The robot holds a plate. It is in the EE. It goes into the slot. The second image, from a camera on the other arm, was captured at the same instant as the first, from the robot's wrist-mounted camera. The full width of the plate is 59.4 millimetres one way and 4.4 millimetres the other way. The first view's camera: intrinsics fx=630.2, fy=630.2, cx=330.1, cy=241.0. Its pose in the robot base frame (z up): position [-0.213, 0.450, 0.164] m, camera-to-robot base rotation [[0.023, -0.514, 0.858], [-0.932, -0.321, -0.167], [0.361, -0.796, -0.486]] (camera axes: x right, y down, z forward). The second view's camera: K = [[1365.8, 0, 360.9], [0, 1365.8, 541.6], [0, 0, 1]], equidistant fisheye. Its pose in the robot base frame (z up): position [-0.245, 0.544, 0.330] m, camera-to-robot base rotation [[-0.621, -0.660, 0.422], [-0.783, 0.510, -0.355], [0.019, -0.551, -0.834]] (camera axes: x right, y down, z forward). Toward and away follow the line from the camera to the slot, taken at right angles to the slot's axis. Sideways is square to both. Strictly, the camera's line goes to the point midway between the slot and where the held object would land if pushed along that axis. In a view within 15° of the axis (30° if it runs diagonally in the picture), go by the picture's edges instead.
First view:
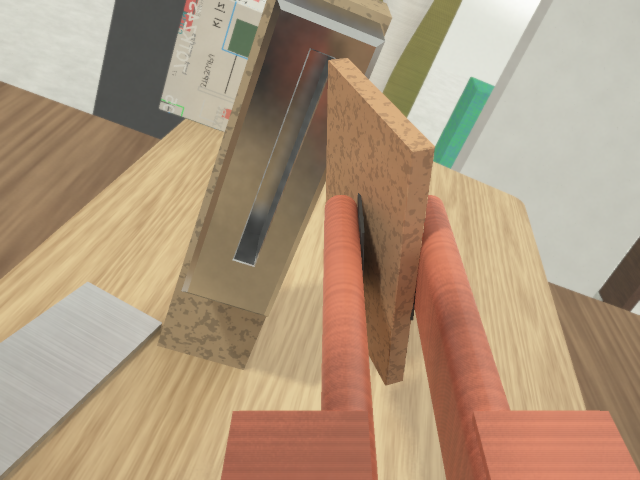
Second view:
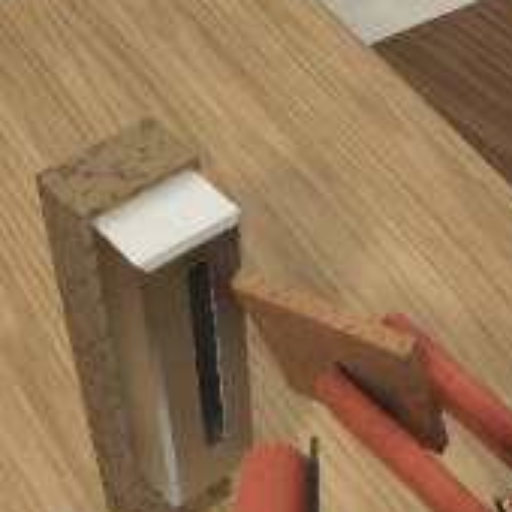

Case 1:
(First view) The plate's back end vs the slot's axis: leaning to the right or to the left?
Right

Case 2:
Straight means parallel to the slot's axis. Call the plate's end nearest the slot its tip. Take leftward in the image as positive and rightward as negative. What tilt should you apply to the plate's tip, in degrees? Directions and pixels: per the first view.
-20°

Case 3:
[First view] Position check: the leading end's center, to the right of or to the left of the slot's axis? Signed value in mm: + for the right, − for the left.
13.6

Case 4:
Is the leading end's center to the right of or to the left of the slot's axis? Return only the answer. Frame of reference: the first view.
Right

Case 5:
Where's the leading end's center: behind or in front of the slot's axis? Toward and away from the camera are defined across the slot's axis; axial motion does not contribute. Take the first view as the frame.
In front

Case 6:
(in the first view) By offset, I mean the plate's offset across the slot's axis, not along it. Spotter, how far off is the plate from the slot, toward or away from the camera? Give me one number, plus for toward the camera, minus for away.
+1.7 mm

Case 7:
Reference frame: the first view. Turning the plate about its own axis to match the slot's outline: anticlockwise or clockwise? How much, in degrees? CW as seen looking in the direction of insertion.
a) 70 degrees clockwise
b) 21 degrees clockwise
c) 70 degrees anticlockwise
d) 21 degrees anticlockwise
b

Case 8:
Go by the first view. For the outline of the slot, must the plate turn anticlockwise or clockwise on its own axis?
Clockwise

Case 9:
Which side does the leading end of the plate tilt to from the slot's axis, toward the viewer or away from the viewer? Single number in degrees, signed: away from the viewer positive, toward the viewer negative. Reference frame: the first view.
-5

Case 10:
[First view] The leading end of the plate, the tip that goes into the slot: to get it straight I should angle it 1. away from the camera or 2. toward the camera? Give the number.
1

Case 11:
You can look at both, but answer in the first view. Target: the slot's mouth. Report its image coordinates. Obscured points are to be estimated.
(279, 168)

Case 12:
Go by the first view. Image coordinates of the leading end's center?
(334, 177)

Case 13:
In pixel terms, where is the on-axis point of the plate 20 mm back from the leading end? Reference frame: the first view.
(366, 223)

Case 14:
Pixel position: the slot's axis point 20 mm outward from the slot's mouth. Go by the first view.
(273, 206)

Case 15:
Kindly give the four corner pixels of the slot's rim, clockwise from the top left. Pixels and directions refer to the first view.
(310, 49), (334, 58), (253, 265), (233, 259)

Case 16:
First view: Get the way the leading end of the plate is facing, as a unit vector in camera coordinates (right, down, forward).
[-0.34, -0.58, 0.74]

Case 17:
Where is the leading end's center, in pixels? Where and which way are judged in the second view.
(268, 334)

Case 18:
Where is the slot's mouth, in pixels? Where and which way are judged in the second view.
(207, 360)

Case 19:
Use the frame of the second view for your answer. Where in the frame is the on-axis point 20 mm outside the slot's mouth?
(261, 414)

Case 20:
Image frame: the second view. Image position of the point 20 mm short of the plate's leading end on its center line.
(346, 367)

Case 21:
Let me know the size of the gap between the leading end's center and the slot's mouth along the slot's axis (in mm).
6.3

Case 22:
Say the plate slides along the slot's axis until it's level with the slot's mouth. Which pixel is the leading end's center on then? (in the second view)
(251, 318)

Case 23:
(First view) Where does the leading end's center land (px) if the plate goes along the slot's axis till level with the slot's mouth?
(334, 166)
